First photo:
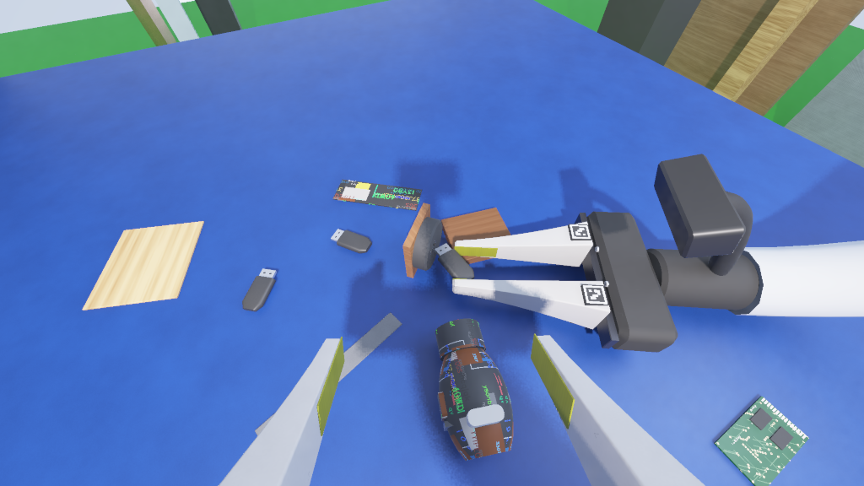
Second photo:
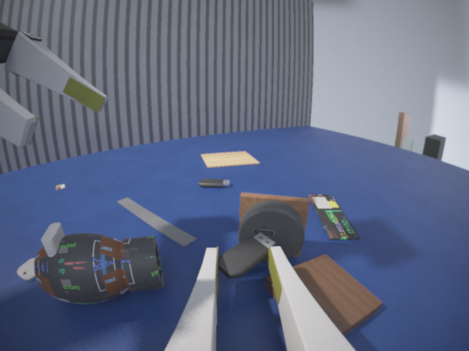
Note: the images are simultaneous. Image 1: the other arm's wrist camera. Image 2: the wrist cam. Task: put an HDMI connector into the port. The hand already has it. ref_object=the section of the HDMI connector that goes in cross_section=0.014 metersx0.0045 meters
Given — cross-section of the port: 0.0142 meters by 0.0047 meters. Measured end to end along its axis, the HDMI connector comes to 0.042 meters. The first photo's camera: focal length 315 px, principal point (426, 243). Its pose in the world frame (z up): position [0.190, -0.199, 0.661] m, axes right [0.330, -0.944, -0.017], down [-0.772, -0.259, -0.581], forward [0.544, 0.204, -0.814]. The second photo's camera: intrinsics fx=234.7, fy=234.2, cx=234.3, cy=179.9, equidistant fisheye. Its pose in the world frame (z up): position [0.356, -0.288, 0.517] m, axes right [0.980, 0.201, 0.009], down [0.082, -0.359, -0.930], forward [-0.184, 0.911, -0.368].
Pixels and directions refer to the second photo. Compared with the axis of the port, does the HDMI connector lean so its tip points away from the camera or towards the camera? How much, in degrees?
towards, 8°
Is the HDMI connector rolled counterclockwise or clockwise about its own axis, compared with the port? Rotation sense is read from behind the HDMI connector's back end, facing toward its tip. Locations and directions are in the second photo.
clockwise
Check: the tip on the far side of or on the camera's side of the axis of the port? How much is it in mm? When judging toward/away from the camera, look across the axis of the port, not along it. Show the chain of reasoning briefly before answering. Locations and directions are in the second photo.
The second photo: tip at (267, 239), port at (263, 233)
The first photo: tip at (440, 247), port at (433, 247)
Let g be the gap along the axis, d the offset away from the second photo's camera, and s the offset to the right in the second photo
s ≈ 3.5 mm
In the second photo it looks 4.1 mm out along the axis: 0.56 g + 0.83 d - 0.01 s = 4.1
In the first photo it looks 6.1 mm out along the axis: 0.98 g + 0.15 d + 0.11 s = 6.1
Solving: g = 5.7 mm, d = 1.2 mm
Final answer: far side, 1.2 mm
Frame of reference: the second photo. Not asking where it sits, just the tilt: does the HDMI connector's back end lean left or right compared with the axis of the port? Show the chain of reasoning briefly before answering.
Tip at (267, 239)
30 mm back along its center line: (237, 261)
If it were straight, that would be at (263, 267)
The difference has a component of 26.9 px left
At about 1.6 px/mm, that's 26.9 / 1.6 = 16.8 mm
Its back end leans asin(16.8 / 30) = 34° that way, so its tip points right
Final answer: left
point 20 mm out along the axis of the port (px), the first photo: (453, 253)
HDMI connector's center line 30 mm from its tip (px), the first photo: (460, 270)
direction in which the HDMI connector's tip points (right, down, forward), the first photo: [-0.59, -0.69, 0.41]
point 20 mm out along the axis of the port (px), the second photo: (260, 249)
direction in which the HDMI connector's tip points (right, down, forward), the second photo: [0.72, -0.32, 0.62]
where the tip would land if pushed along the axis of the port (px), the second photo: (268, 234)
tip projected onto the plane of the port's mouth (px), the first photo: (434, 245)
